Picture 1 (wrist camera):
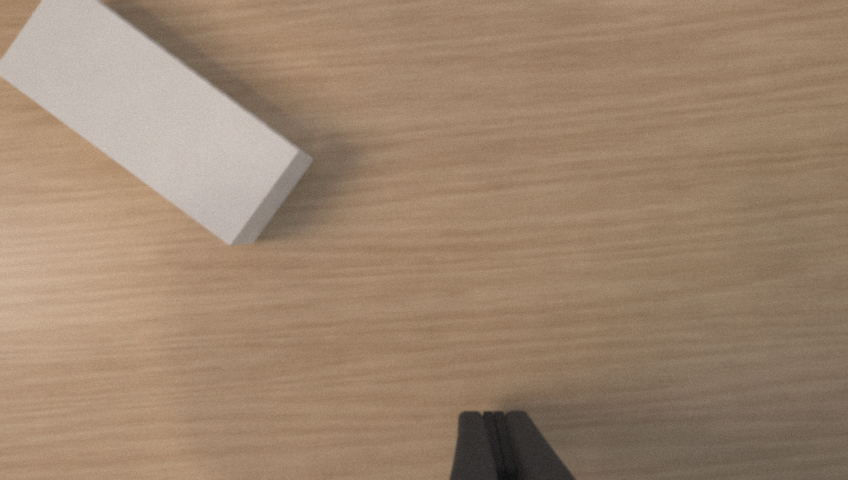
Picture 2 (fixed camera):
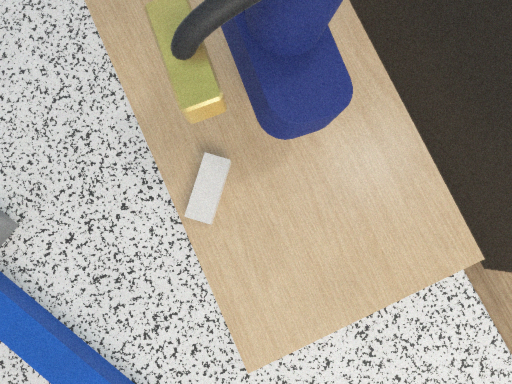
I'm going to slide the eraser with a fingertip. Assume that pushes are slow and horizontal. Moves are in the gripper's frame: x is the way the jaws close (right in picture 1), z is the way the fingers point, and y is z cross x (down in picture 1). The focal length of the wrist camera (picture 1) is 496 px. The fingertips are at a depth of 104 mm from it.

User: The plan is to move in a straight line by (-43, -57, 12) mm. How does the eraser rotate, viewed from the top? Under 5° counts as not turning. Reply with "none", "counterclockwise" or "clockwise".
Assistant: counterclockwise

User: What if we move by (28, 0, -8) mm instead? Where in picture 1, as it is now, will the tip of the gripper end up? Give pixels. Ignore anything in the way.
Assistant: (642, 456)

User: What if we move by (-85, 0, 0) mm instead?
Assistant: (93, 433)

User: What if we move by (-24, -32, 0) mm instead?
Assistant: (370, 287)
